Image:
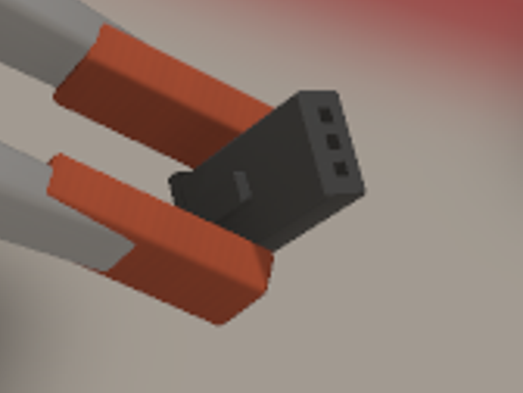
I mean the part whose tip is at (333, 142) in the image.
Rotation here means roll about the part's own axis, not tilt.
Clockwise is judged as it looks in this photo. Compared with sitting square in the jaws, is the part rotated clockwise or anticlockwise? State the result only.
Anticlockwise

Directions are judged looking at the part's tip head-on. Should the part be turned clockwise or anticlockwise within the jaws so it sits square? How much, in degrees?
Clockwise, 31.0°
